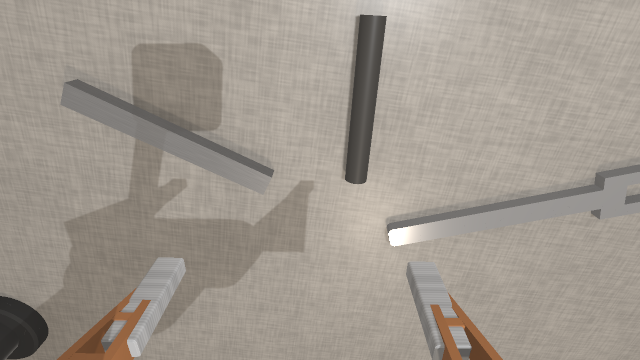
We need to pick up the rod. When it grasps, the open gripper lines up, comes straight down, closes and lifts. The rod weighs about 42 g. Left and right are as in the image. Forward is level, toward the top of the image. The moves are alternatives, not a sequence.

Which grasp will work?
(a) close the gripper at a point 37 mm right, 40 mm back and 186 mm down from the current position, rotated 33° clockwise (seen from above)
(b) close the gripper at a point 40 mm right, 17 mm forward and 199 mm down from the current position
(b)

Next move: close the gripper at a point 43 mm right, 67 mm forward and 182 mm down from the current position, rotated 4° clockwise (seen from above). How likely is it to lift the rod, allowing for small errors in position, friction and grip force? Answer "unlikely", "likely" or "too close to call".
unlikely

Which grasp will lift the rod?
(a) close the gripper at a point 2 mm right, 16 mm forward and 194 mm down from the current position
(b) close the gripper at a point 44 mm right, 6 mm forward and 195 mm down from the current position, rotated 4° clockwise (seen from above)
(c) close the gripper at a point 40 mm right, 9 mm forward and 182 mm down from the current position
(b)

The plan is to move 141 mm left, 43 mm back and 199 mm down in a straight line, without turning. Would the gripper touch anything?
Yes

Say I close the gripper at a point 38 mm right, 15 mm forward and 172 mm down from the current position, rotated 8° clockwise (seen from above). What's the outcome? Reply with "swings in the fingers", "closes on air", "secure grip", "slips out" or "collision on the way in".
closes on air

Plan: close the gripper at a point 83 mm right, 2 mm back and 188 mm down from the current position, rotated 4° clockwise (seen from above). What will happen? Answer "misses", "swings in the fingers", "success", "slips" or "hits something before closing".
hits something before closing
